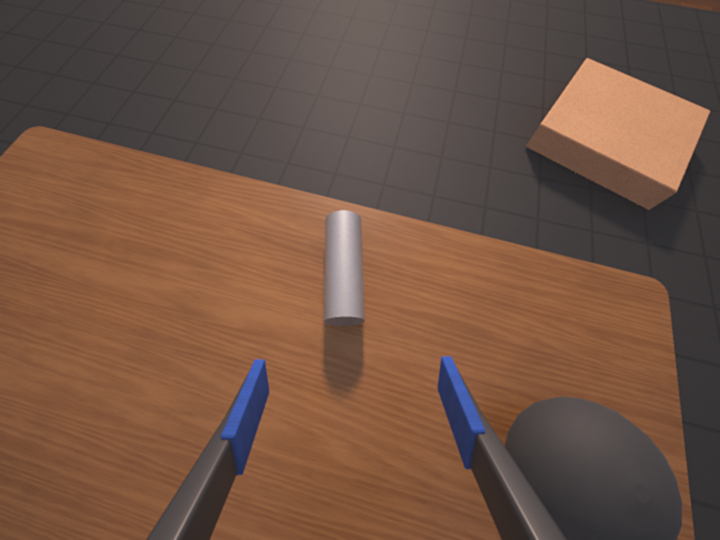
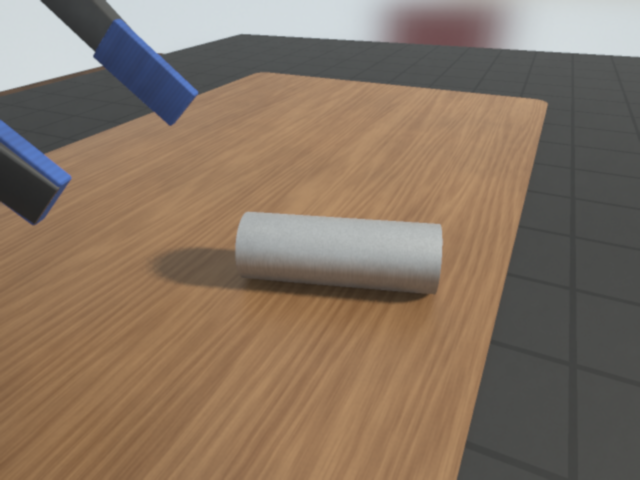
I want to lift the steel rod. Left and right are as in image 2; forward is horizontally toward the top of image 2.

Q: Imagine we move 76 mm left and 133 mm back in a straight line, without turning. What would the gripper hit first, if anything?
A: The ball
